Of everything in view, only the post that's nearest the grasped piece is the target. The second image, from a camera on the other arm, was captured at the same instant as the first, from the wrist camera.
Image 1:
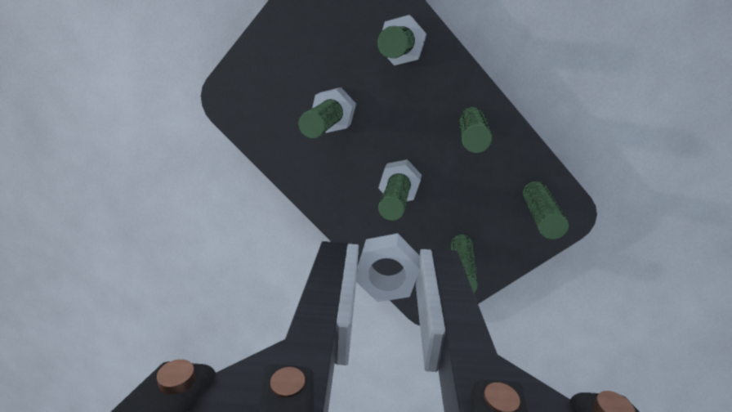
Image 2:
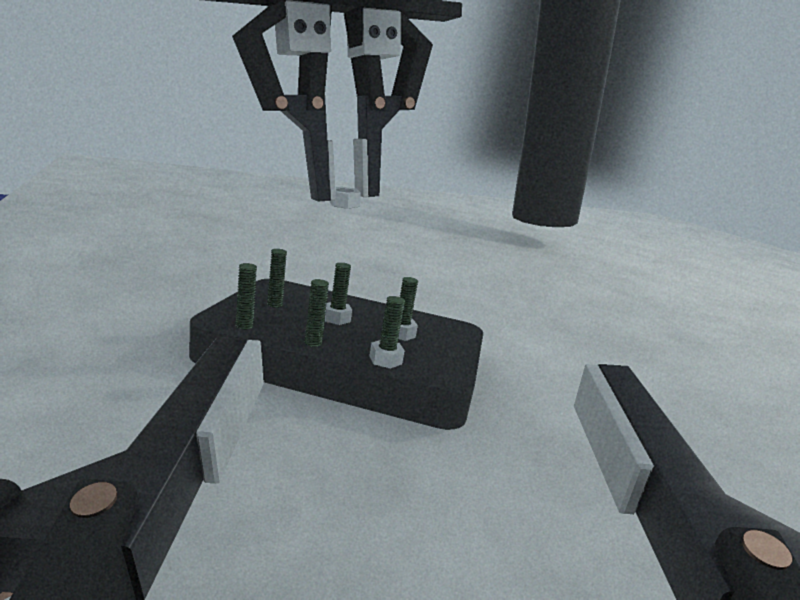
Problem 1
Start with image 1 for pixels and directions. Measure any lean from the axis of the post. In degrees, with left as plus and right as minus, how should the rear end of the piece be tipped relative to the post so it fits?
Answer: +4.7°
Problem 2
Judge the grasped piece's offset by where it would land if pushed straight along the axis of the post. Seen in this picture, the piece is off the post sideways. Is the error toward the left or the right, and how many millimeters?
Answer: Toward the right, 3 mm
